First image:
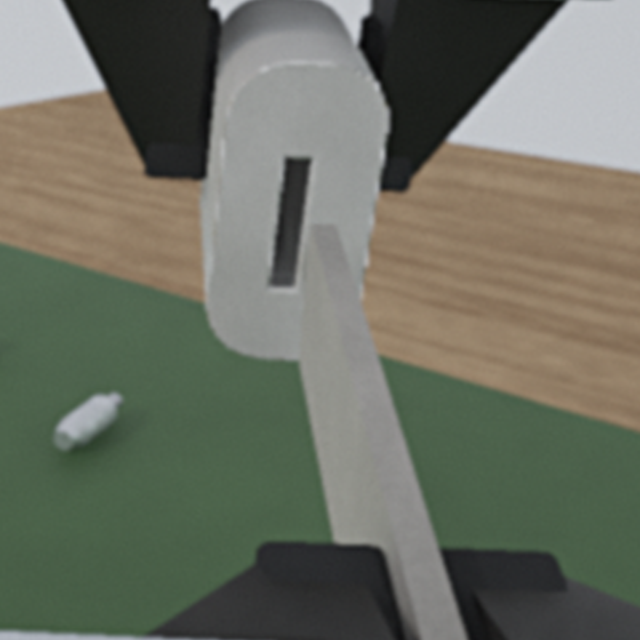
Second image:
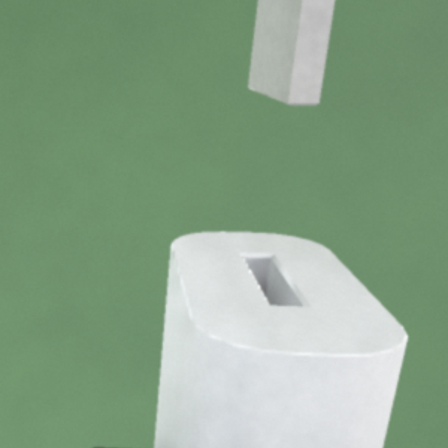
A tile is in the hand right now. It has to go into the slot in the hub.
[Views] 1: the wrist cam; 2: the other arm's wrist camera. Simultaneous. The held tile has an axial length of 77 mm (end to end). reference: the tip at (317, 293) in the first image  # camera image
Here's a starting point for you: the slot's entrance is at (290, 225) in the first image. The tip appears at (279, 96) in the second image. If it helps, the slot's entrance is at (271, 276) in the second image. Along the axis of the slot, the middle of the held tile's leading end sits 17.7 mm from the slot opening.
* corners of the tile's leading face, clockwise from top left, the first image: (310, 223), (336, 223), (322, 360), (298, 359)
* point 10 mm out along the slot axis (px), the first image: (297, 258)
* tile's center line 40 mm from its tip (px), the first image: (367, 497)
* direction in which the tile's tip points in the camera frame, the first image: [0.09, -0.46, 0.88]
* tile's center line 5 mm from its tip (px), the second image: (287, 39)
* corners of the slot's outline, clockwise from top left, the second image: (243, 253), (271, 254), (306, 305), (272, 304)
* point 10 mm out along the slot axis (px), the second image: (285, 179)
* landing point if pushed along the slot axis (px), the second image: (256, 274)
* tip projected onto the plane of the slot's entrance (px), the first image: (302, 232)

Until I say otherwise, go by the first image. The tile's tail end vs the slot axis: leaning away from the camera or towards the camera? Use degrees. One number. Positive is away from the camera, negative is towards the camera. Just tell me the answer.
0

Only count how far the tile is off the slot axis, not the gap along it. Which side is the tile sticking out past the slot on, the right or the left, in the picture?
right

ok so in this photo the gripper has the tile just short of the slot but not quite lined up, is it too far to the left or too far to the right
too far to the right

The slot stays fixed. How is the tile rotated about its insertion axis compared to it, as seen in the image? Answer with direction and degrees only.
counterclockwise 3 degrees

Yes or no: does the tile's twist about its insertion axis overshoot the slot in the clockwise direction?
No

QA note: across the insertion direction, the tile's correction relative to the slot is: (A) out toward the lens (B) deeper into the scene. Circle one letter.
A
